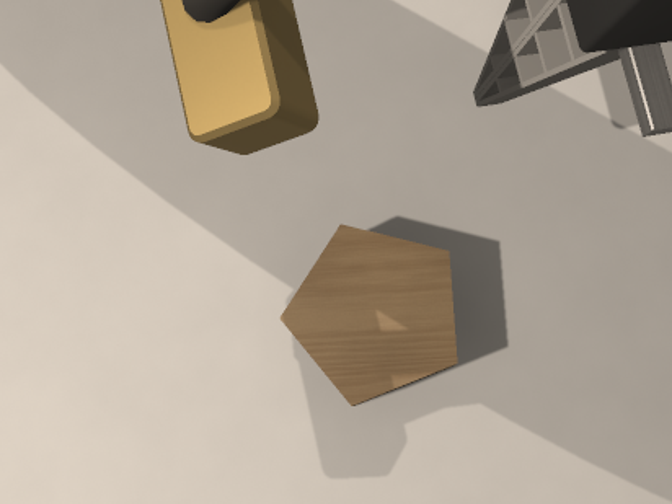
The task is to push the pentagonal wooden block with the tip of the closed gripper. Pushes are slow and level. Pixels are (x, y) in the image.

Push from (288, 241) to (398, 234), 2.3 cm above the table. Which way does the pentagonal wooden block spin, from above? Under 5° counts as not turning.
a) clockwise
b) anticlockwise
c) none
a
